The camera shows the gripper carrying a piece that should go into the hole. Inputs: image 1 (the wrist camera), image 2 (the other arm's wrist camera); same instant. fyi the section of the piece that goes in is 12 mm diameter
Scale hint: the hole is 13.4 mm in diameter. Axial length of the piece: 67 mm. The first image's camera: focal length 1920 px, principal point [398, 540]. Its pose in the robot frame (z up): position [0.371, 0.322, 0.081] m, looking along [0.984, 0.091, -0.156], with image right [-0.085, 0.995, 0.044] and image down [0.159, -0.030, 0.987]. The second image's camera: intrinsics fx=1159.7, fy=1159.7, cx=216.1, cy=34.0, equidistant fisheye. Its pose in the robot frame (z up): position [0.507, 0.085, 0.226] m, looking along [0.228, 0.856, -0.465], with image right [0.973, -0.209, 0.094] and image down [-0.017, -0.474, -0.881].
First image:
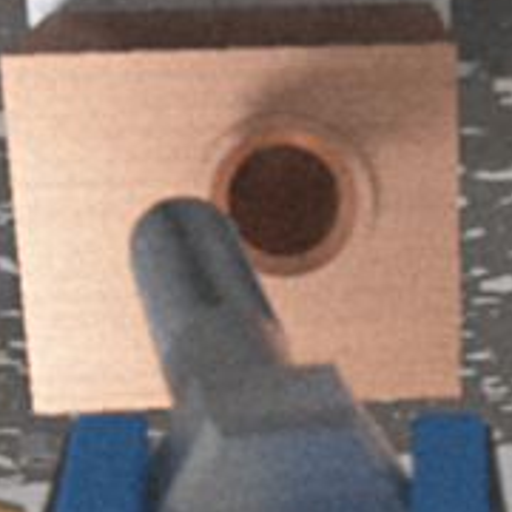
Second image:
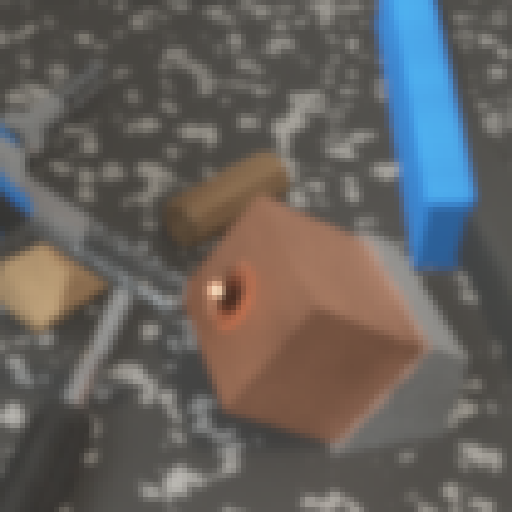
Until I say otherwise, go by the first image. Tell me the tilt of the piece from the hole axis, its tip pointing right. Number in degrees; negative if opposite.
-10

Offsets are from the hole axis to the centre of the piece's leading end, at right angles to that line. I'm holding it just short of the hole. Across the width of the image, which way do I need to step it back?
To the right.

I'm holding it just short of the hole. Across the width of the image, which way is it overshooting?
To the left.

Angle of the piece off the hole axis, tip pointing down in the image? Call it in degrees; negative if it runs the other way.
-5

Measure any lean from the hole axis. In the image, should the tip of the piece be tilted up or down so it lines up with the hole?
down

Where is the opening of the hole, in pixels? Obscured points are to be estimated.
[283, 204]

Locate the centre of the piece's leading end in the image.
[182, 246]

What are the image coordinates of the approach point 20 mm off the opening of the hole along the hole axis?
[282, 244]

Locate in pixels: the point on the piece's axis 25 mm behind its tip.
[214, 332]

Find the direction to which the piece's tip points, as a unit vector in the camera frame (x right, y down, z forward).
[-0.22, -0.45, 0.87]

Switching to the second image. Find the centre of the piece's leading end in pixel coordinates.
[174, 296]

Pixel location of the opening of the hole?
[225, 294]

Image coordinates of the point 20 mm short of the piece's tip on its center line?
[117, 260]

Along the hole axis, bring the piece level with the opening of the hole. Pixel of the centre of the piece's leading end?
[234, 318]

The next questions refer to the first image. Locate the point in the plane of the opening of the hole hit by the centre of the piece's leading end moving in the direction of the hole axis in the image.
[192, 204]

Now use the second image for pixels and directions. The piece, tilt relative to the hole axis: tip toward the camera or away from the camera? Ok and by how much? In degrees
toward, 5°

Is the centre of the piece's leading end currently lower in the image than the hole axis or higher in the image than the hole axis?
lower
